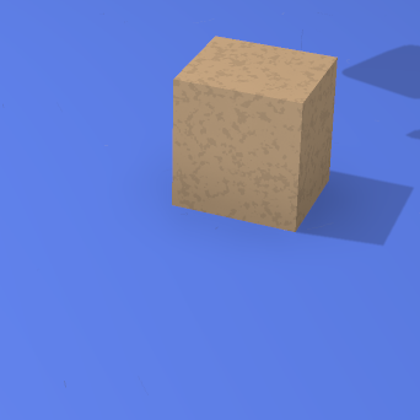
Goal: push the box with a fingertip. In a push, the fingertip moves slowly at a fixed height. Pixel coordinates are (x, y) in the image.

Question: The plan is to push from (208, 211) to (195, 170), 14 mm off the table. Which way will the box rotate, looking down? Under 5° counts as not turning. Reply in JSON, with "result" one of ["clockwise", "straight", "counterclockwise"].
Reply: {"result": "clockwise"}
